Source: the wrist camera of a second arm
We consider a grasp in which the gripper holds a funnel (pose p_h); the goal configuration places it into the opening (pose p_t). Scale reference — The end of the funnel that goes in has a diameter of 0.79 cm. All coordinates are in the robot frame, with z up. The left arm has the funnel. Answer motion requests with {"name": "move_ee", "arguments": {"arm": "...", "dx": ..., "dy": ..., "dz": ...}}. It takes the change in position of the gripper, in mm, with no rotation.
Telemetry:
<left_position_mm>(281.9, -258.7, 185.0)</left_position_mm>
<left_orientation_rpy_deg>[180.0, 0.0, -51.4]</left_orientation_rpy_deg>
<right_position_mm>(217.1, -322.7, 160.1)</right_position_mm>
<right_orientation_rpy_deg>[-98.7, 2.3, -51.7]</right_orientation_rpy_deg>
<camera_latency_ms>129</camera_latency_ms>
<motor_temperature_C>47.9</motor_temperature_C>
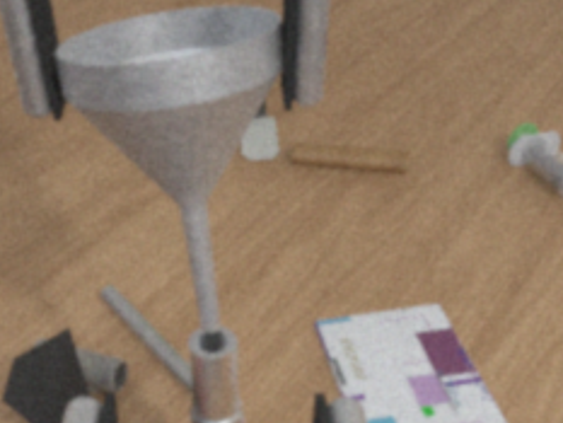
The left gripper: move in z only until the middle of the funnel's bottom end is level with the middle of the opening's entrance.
{"name": "move_ee", "arguments": {"arm": "left", "dx": 0.0, "dy": 0.0, "dz": -9.8}}
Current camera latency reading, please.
129 ms
